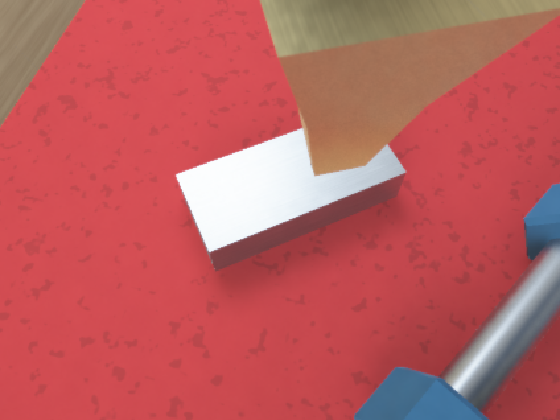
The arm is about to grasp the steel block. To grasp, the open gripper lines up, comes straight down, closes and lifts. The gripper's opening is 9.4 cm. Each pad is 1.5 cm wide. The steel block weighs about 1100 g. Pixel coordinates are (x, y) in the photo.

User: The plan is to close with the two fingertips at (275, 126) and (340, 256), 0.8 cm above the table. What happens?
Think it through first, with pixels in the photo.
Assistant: Way in: clear.
The fingers overlap it by 1.8 cm from their tips.
Width at the pads: 5.0 cm
Once gripped, the pads press on it head-on.
Weight: about 1100 g
Center of mass: (291, 186), 0.9 cm horizontally from the middle of where it's gripped
The pads can hold that.
Answer: It's held firmly, and lifts cleanly.
